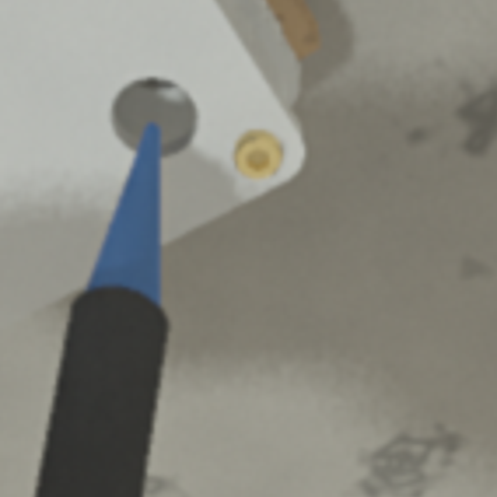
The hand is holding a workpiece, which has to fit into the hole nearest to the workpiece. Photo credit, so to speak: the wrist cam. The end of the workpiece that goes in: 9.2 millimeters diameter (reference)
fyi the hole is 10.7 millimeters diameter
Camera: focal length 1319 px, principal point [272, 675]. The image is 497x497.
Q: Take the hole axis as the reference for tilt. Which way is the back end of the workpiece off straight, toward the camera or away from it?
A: Away from the camera, by 13°.
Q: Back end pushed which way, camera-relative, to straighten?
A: Toward the camera.
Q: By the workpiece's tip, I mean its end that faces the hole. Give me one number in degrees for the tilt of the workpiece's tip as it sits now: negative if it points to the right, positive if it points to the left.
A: -5°
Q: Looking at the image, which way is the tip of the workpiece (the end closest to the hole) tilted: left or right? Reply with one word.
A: right
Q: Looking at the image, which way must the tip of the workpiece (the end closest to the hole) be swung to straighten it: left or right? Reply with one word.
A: left
